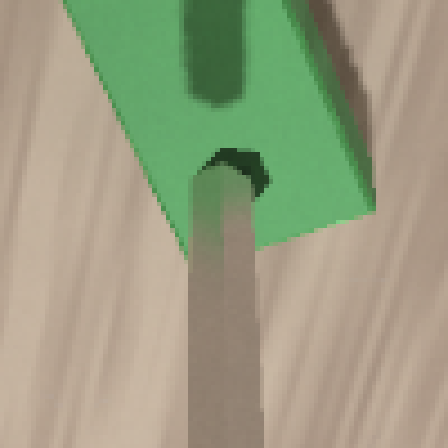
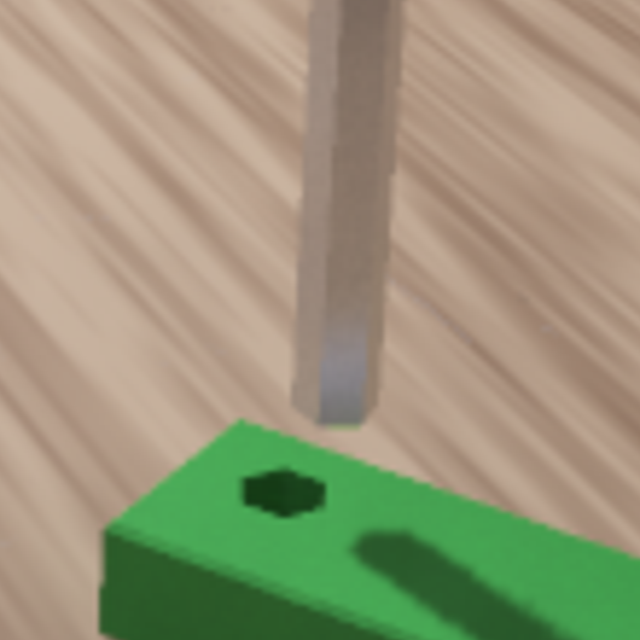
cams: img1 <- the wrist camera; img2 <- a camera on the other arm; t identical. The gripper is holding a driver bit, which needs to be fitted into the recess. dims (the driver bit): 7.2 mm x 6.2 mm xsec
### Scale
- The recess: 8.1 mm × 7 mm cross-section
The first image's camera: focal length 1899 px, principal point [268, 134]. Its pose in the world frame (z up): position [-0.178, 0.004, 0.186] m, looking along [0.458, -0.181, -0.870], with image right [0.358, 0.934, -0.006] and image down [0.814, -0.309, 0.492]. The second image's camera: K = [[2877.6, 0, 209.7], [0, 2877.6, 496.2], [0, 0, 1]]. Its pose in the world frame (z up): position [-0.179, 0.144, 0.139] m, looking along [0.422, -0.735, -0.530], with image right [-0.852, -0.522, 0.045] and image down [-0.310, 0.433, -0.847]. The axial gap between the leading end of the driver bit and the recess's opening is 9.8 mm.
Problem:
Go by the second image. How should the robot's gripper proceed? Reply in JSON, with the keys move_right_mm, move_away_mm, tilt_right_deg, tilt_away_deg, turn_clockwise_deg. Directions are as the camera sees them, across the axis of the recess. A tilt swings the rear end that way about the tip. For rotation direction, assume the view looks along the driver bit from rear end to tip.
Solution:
{"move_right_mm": -3.7, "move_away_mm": 2.4, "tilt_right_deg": 1, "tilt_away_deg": 2, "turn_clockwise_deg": -23}
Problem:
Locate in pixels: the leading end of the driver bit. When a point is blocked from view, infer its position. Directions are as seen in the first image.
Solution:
[220, 191]
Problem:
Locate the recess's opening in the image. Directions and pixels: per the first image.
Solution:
[234, 177]
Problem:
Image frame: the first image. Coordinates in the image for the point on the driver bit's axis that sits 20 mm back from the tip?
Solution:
[222, 300]
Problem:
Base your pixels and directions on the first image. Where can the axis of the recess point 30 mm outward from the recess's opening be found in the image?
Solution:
[227, 341]
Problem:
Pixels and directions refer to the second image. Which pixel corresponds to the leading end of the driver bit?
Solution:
[334, 409]
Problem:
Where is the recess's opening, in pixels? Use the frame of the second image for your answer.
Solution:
[283, 492]
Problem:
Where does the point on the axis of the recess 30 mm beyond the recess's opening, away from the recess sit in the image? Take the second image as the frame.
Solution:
[306, 170]
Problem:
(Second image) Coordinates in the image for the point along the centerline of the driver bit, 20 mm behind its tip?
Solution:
[347, 192]
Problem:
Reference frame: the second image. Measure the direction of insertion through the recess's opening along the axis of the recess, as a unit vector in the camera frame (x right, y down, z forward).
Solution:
[-0.05, 0.85, 0.53]
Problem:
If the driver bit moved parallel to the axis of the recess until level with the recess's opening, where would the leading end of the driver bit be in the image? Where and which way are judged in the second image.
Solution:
[326, 510]
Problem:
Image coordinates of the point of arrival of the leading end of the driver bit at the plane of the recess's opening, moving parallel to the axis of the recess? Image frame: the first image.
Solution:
[222, 143]
